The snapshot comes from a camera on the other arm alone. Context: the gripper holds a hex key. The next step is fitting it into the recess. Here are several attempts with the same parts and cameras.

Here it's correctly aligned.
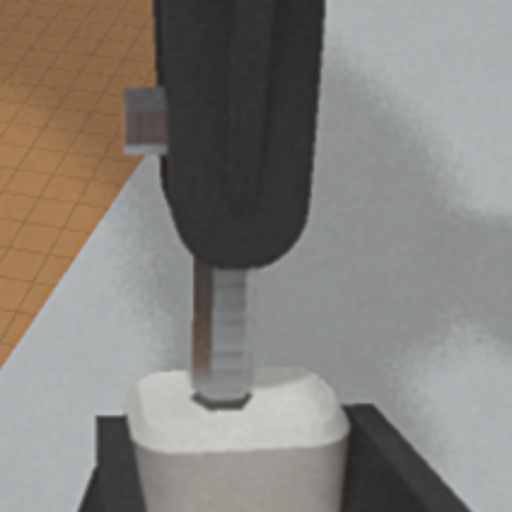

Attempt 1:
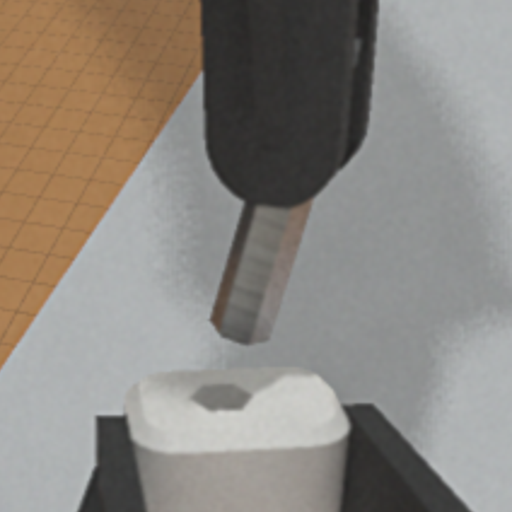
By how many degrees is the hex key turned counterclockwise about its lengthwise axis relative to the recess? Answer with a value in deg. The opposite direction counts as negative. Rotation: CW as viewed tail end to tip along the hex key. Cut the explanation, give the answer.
-21
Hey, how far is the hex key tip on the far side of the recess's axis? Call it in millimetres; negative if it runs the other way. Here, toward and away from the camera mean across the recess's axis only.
0
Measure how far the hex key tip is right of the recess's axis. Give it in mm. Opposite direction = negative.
2
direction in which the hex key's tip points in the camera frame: [-0.23, 0.91, 0.34]

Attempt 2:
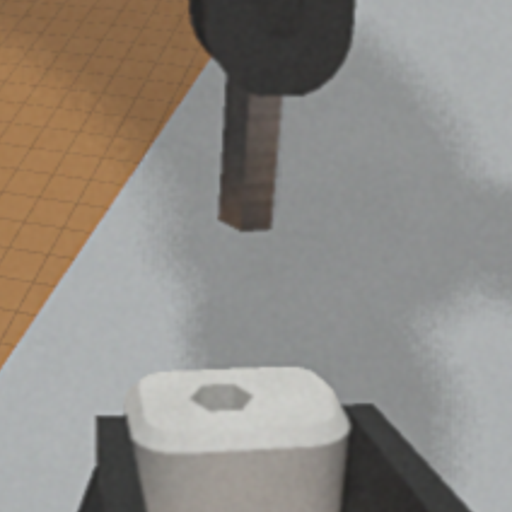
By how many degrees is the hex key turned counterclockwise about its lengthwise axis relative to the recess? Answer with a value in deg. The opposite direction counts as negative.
7
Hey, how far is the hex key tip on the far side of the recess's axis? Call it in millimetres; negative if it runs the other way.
7
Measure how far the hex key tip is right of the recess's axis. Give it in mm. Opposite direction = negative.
3
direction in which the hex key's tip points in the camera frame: [0.00, 0.84, 0.54]

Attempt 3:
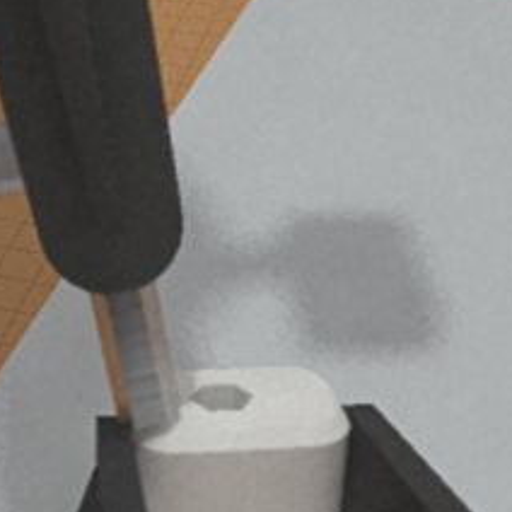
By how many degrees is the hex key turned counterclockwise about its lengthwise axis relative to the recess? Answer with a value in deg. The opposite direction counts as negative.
-1
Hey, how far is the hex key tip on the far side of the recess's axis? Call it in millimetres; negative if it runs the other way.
-8
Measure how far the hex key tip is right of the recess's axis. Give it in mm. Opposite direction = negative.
-10
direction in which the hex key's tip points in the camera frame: [0.20, 0.93, 0.32]

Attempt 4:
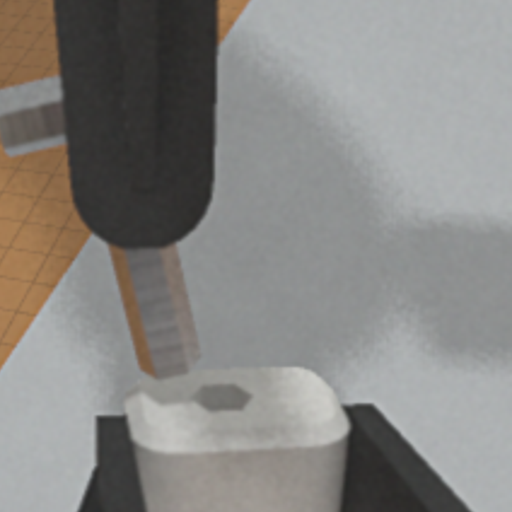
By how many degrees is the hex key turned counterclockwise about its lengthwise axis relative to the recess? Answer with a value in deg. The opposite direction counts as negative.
-2
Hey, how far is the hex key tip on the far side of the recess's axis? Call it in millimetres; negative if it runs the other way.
-1
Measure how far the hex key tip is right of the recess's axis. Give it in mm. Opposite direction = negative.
-7
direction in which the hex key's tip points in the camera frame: [0.23, 0.89, 0.39]

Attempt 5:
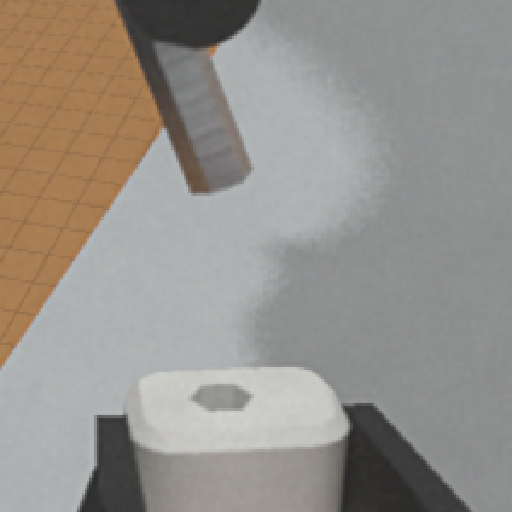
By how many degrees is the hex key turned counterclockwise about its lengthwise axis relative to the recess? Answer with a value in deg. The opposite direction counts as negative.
3
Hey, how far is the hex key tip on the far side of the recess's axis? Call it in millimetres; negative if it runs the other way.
-1
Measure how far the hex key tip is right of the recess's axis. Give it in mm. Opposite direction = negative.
-1
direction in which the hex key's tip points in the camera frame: [0.37, 0.90, 0.24]

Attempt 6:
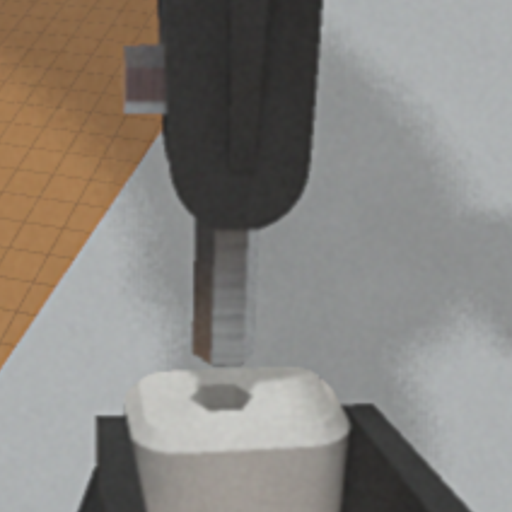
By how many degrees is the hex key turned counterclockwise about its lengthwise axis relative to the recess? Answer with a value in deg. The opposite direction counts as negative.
0
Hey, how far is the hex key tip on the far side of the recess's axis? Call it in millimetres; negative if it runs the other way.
0
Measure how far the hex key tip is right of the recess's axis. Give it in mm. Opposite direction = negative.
0
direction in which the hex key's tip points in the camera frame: [0.01, 0.93, 0.36]

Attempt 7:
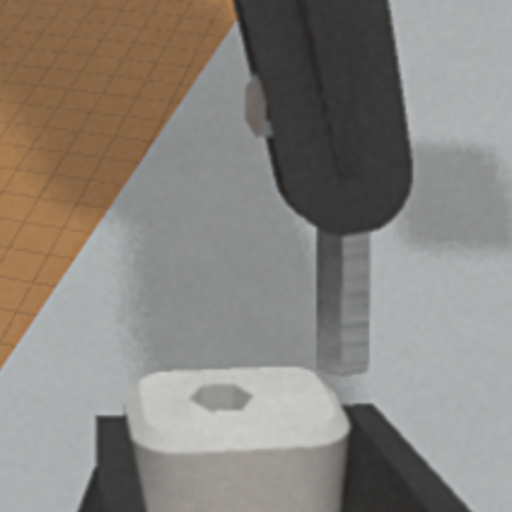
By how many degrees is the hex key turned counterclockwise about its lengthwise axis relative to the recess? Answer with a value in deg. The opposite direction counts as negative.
12
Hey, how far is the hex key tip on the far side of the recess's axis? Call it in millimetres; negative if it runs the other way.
9
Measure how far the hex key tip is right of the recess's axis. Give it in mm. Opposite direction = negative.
17
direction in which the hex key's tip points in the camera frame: [0.03, 0.98, 0.17]
